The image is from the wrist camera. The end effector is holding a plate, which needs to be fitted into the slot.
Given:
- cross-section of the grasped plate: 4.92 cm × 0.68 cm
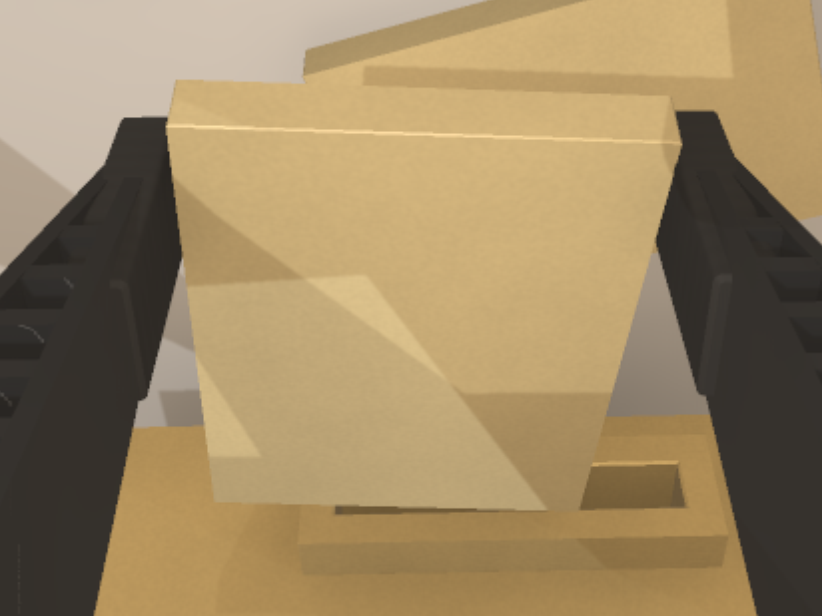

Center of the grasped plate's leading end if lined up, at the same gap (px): (508, 449)
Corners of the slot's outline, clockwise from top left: (337, 469), (677, 462), (686, 505), (334, 512)
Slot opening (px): (508, 487)

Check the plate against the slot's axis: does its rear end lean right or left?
Right
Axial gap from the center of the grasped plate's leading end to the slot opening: 8.6 mm

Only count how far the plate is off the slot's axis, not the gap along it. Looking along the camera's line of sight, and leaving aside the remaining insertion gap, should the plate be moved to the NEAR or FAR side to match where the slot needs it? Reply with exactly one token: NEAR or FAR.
FAR

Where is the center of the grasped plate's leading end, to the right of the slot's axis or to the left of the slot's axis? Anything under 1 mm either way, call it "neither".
Left

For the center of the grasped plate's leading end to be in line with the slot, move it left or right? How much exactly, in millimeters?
15.6 mm right
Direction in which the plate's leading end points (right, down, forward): [-0.04, 0.71, 0.70]
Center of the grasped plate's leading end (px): (397, 484)

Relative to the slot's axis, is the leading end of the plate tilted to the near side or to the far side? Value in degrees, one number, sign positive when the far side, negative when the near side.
6.4
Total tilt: 8.0°
